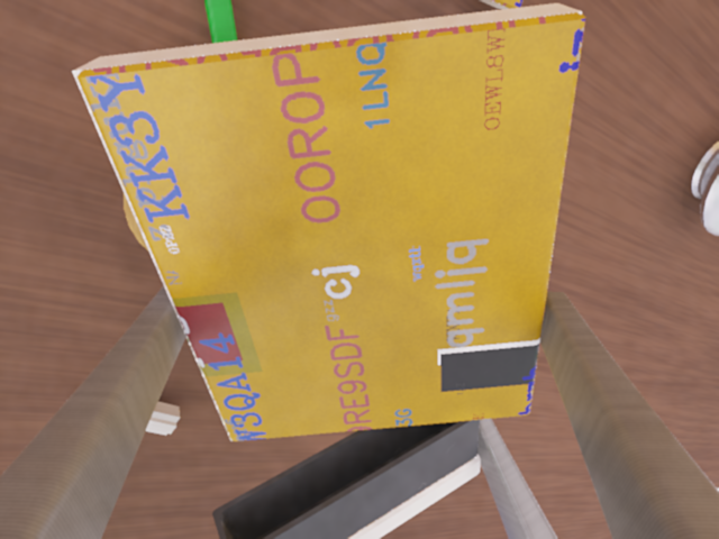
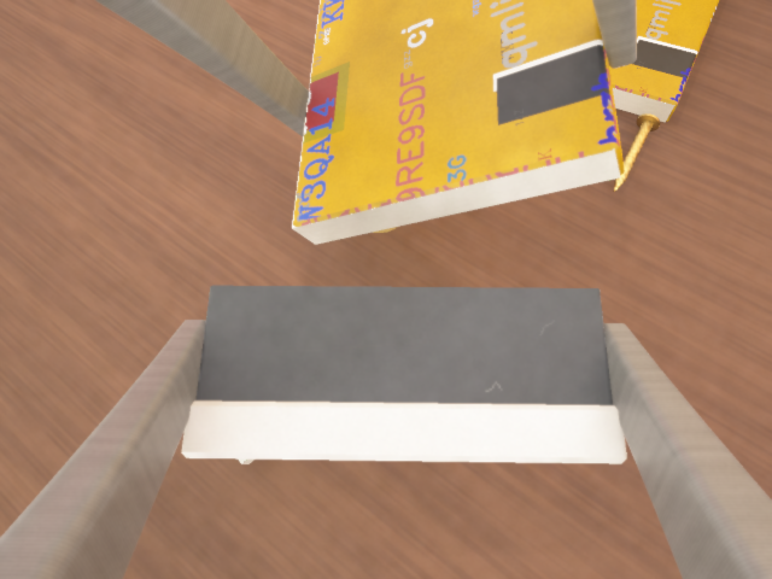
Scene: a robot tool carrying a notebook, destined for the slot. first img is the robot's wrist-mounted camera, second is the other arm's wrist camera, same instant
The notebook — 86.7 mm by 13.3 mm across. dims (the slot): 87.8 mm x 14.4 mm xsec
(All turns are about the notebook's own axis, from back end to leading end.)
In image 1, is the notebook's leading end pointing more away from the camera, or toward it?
Away
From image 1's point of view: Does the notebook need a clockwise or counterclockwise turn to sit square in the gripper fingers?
Clockwise
